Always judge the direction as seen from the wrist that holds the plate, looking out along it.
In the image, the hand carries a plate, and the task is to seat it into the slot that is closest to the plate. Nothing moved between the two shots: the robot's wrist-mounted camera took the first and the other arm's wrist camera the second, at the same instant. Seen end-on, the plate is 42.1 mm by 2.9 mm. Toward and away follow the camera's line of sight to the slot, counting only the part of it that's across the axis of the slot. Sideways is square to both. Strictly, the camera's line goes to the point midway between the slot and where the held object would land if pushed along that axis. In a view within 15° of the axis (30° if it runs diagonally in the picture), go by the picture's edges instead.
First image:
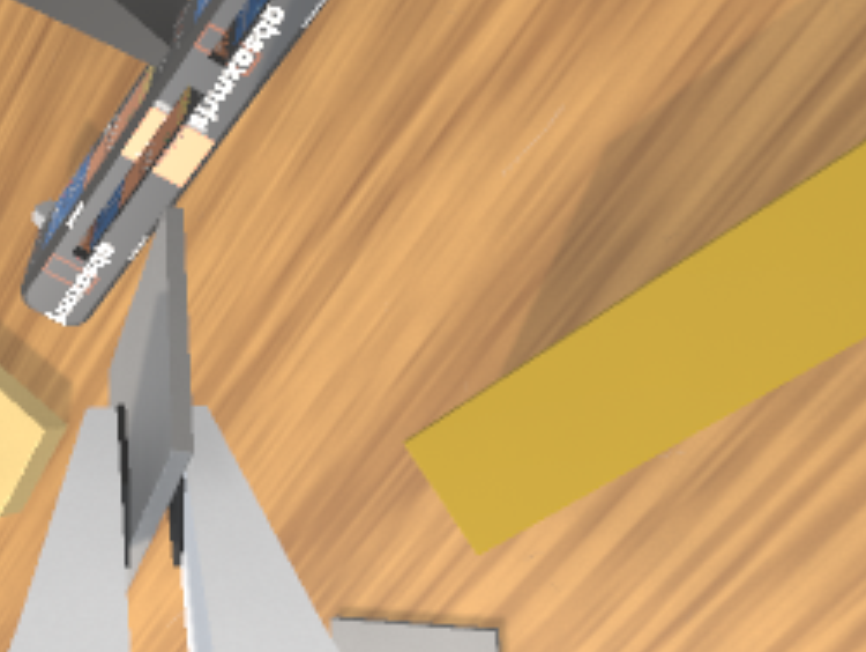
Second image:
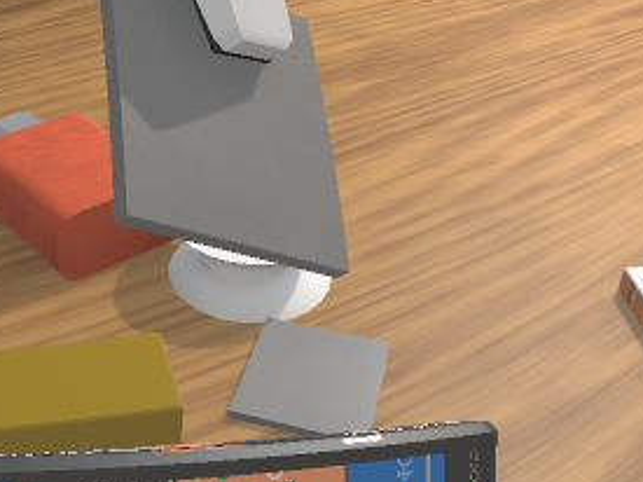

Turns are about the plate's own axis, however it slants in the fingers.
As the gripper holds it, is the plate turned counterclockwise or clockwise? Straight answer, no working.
Clockwise
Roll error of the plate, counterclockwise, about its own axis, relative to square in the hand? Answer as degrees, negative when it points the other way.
-12
